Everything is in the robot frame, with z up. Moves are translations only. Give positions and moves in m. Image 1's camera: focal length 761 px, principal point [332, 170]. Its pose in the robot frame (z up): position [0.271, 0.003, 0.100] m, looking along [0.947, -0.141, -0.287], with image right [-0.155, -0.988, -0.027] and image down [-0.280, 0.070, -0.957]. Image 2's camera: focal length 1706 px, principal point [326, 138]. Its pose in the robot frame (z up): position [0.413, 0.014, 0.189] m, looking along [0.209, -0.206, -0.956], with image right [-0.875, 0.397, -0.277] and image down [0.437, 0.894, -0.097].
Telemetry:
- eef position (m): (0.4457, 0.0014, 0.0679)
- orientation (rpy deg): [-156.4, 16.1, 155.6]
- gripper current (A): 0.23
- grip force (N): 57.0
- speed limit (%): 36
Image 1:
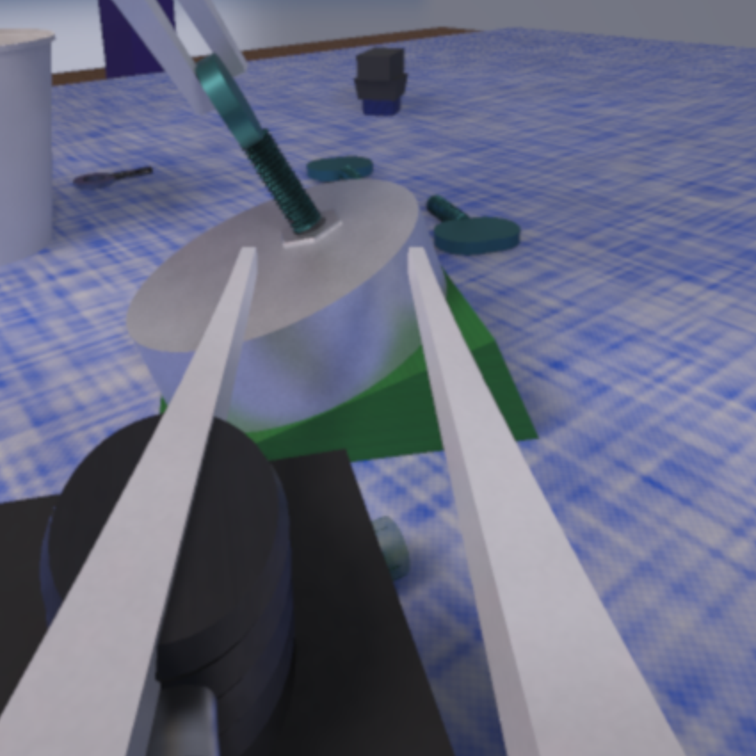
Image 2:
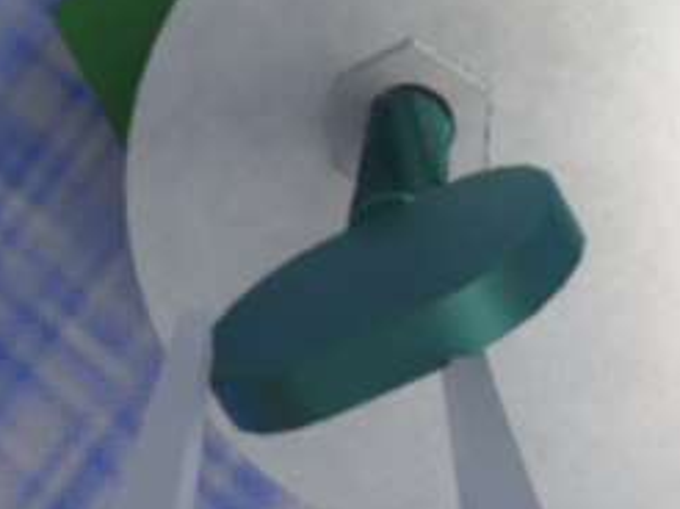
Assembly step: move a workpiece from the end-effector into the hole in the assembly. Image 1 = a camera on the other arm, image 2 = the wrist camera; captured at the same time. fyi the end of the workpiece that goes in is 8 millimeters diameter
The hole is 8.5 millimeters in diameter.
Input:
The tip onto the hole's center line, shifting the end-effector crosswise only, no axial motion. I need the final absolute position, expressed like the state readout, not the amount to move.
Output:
(0.4456, 0.0013, 0.0679)
